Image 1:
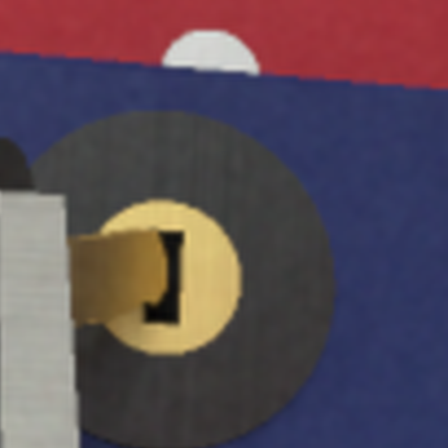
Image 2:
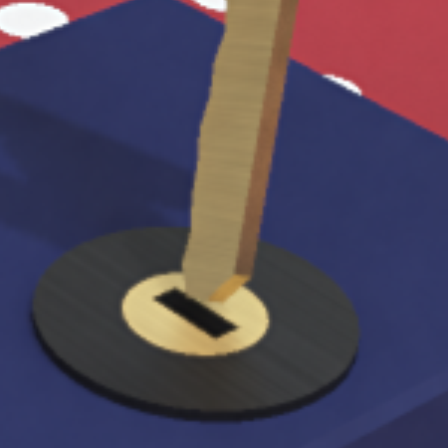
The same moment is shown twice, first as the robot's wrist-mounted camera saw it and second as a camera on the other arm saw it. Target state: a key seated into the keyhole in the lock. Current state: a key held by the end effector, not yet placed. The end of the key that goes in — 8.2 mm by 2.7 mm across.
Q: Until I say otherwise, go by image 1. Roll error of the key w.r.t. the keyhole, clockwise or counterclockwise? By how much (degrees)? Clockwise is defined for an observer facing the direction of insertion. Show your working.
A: Across its tip, its midline runs from (152, 259) to (152, 286)
Matched to the keyhole, that would run from (152, 259) to (151, 286)
So it's rolled about 1° counterclockwise
Final answer: Counterclockwise, 1°

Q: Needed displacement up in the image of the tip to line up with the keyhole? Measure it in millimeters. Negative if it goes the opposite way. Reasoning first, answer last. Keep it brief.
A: Tip at (152, 273), keyhole at (163, 277)
Gap along the axis ≈ 1.1 mm
Pushed straight in, it lands at (150, 276)
Its miss has a component of 1.0 px up in the image
Scale that way ≈ 10.75 px/mm
Offset = 1.0 / 10.75 = 0.1 mm
Final answer: -0.1

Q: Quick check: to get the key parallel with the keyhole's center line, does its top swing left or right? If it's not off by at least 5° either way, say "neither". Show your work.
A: Tip at (152, 273)
10 mm back along its center line: (115, 281)
If it were straight, that would be at (170, 247)
The difference has a component of 53.0 px left
At about 11.53 px/mm, that's 53.0 / 11.53 = 4.6 mm
Its top leans asin(4.6 / 10) = 27° that way, so its tip points right
Final answer: Right

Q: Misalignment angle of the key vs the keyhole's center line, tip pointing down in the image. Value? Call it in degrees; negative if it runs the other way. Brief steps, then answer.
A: Tip at (152, 273)
10 mm back along its center line: (115, 281)
If it were straight, that would be at (170, 247)
The difference has a component of 30.1 px down in the image
At about 11.4 px/mm, that's 30.1 / 11.4 = 2.6 mm
Its top leans asin(2.6 / 10) = 15° that way, so its tip points up in the image
Final answer: -15
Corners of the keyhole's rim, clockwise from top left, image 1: (147, 228), (183, 231), (179, 326), (142, 323)
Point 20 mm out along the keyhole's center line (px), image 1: (203, 222)
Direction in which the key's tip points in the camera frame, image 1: [0.43, -0.08, 0.90]
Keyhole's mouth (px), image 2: (195, 313)
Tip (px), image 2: (204, 299)
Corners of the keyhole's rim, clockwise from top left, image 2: (151, 298), (175, 287), (240, 328), (215, 340)
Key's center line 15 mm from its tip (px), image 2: (230, 149)
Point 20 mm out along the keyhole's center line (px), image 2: (212, 136)
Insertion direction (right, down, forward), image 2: [-0.02, 0.89, 0.46]
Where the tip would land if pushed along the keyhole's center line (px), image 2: (203, 309)

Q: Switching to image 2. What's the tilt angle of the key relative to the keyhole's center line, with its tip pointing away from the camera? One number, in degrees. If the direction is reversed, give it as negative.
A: -32

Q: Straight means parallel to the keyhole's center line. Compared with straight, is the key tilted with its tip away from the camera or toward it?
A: It's tilted with its tip toward the camera.

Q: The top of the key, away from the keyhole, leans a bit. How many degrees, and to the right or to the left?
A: 4° to the right

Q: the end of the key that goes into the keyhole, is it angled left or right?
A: left
